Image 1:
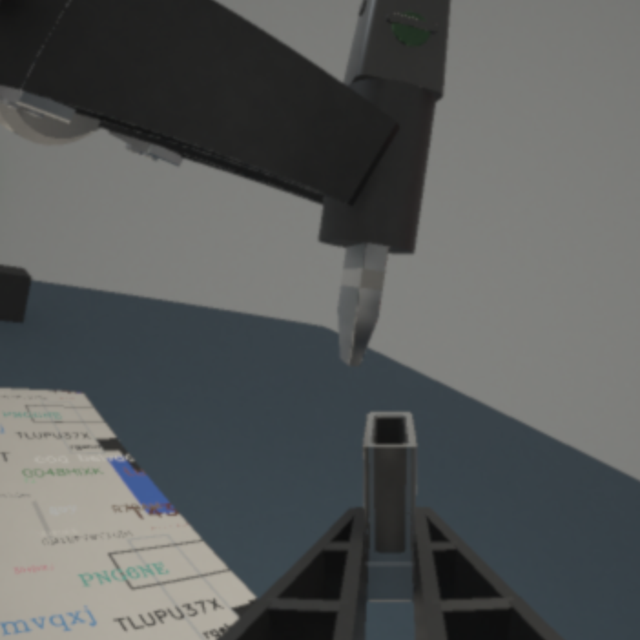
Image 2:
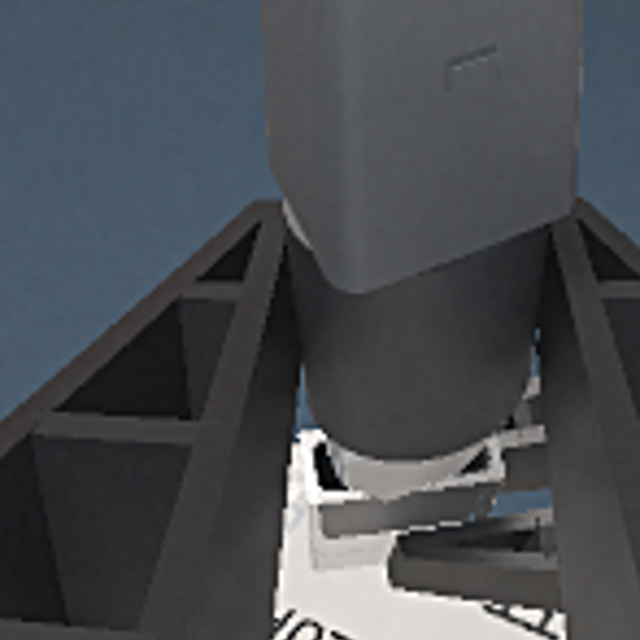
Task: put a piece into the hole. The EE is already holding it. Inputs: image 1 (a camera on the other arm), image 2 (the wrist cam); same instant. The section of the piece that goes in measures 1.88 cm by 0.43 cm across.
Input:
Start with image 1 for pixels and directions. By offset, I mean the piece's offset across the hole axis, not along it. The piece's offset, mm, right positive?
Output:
-8 mm
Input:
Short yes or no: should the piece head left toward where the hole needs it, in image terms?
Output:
No
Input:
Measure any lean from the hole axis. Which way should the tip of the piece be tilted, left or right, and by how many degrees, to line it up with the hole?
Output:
Right, 9 degrees
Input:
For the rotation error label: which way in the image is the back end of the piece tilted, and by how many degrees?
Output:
Right, 9°
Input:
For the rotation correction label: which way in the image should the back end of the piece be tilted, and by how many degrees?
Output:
Left, 9°
